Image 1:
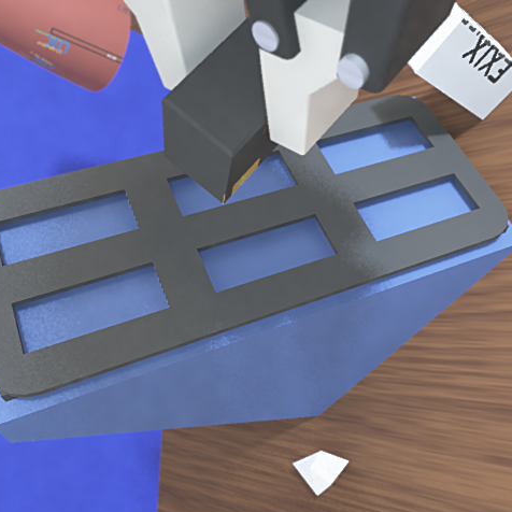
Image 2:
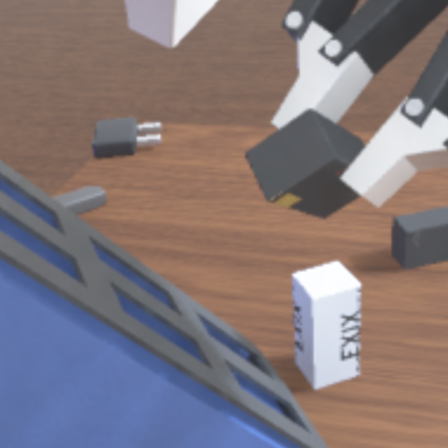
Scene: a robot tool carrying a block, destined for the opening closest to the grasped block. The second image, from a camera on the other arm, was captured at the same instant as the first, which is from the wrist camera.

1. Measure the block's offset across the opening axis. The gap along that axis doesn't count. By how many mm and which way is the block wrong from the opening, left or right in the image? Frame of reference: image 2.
1.8 mm left
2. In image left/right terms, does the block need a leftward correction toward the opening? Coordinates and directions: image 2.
No
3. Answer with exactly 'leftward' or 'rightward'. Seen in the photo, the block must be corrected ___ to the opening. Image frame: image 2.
rightward
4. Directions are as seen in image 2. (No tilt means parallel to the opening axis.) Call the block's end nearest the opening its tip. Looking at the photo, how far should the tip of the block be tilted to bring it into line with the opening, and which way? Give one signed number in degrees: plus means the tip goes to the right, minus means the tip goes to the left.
13°
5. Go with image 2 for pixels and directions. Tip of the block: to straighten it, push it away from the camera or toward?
Toward
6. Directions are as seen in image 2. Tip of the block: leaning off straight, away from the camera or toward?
Away
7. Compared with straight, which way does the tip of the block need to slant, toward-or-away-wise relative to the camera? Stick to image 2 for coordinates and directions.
Toward the camera
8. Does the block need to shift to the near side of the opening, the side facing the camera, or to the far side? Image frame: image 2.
far
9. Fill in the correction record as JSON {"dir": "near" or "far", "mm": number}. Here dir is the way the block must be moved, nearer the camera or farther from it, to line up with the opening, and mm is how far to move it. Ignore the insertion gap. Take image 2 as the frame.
{"dir": "far", "mm": 9.0}
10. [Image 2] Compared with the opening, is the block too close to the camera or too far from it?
Too close
